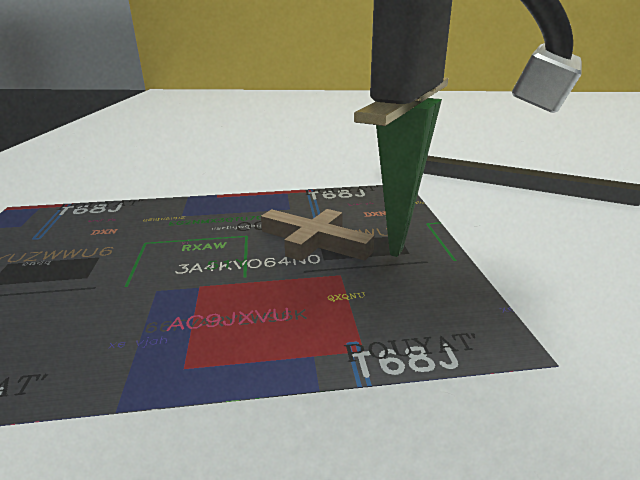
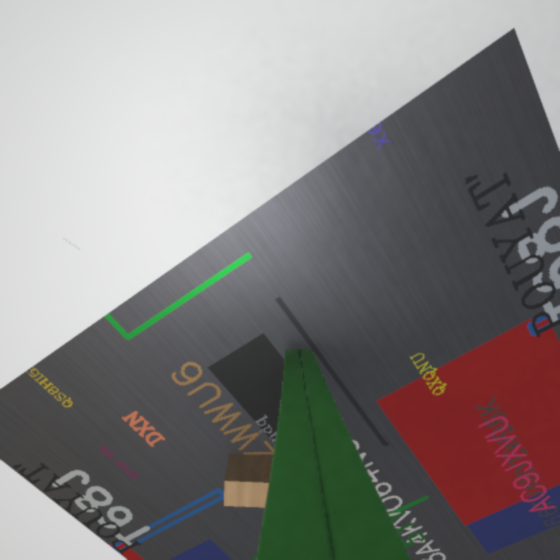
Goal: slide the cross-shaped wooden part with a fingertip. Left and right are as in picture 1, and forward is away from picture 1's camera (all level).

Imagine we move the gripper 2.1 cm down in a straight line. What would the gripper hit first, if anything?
The table
